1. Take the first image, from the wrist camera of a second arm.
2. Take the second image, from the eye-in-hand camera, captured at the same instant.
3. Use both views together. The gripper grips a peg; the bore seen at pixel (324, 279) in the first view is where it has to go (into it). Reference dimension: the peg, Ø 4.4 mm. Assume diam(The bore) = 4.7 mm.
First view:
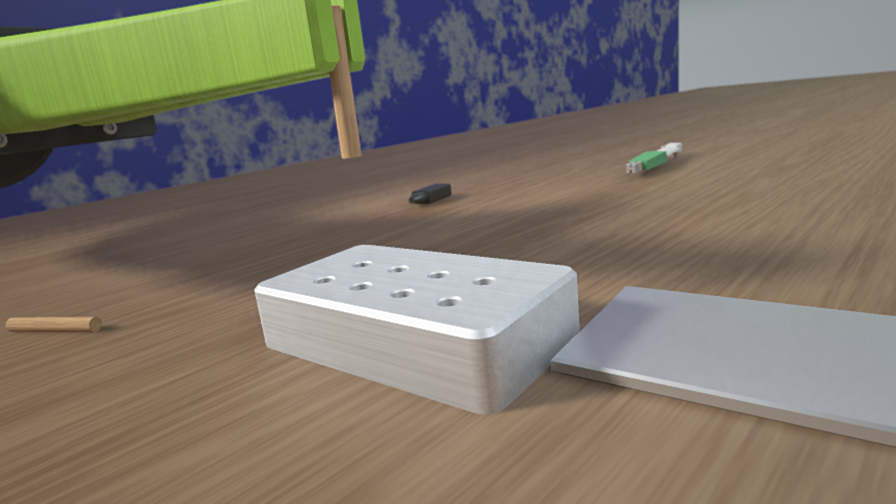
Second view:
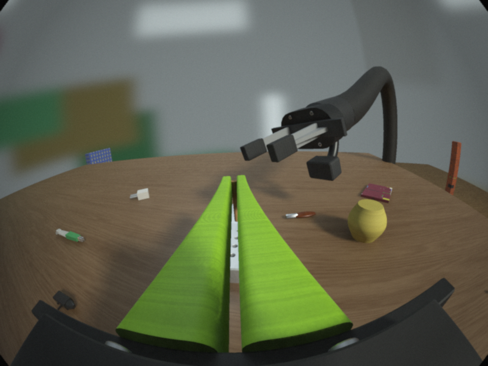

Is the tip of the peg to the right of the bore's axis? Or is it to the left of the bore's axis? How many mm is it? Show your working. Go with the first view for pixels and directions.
Tip at (351, 156), bore at (324, 279)
Gap along the axis ≈ 28.3 mm
Pushed straight in, it lands at (370, 273)
Its miss has a component of 46.2 px to the right
Scale that way ≈ 4.22 px/mm
Offset = 46.2 / 4.22 = 10.9 mm
Final answer: right, 10.9 mm
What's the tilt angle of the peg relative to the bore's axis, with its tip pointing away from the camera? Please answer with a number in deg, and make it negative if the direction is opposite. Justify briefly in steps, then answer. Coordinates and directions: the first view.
If it were straight, the peg would be seen about 85° from end-on
It's seen about 84° from end-on
Its rear end leans 85 - 84 = 1° nearer to the camera, so its tip points further from the camera
Final answer: 1
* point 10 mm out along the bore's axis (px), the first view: (317, 239)
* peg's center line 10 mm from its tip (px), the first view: (345, 111)
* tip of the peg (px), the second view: (237, 220)
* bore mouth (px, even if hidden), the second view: (247, 255)
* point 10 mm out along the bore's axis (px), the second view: (247, 245)
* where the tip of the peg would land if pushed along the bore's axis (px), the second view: (240, 249)
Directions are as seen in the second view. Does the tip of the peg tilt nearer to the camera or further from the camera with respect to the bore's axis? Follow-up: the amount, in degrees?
nearer, 1°
